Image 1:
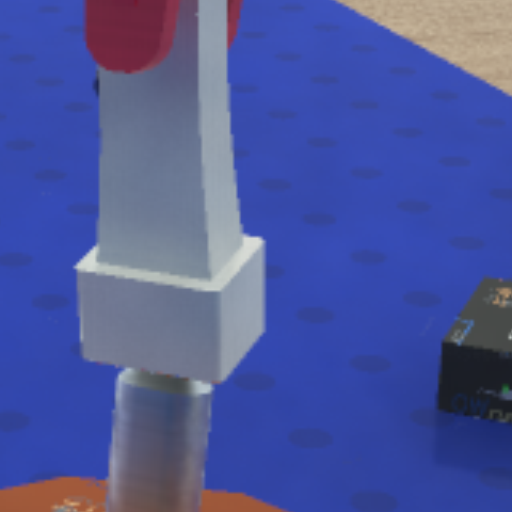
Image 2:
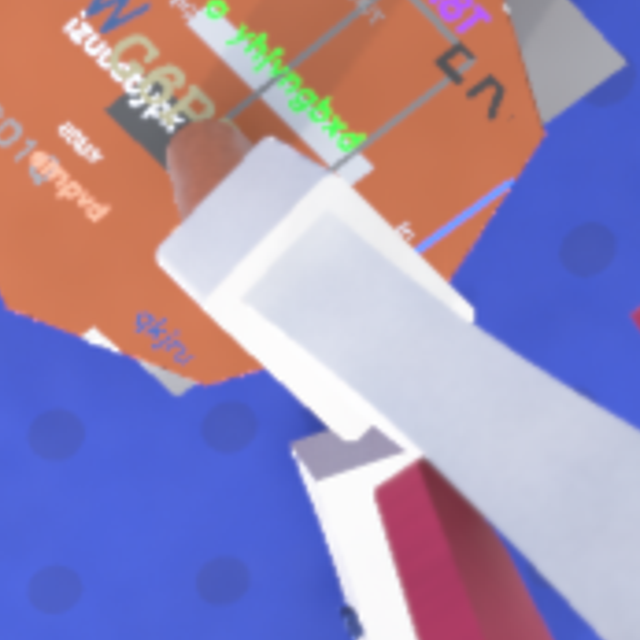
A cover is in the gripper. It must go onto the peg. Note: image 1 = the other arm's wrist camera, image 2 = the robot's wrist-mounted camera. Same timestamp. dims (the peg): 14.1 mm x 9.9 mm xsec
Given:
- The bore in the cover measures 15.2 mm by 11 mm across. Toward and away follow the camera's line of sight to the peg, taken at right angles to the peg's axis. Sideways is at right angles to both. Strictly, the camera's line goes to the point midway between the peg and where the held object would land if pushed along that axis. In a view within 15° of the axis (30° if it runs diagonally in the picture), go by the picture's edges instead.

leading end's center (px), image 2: (278, 259)
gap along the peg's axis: 4.9 mm
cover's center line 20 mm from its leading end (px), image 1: (168, 214)
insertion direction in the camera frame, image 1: [-0.08, 0.96, 0.27]
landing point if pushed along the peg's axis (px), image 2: (270, 235)
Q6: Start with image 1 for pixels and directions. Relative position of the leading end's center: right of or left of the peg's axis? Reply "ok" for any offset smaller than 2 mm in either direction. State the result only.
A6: ok
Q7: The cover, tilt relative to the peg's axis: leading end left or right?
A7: right
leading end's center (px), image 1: (173, 344)
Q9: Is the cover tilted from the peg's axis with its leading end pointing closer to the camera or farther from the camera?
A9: farther
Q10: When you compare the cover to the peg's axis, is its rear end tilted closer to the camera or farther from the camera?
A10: closer
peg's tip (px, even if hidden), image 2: (252, 275)
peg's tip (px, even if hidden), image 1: (166, 368)
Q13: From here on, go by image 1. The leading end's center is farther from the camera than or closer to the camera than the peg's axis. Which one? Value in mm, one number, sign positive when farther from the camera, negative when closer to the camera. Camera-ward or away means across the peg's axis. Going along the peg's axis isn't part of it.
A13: -5.0
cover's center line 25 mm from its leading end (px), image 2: (400, 358)
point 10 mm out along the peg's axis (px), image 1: (173, 300)
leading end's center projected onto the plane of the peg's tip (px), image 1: (170, 378)
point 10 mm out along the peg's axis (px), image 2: (269, 327)
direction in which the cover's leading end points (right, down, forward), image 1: [0.06, 0.87, 0.50]
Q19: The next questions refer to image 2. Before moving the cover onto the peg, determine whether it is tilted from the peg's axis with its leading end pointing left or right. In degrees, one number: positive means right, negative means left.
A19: -15
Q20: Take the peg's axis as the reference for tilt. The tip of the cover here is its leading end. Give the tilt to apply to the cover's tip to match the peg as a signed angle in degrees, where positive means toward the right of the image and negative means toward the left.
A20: +15°
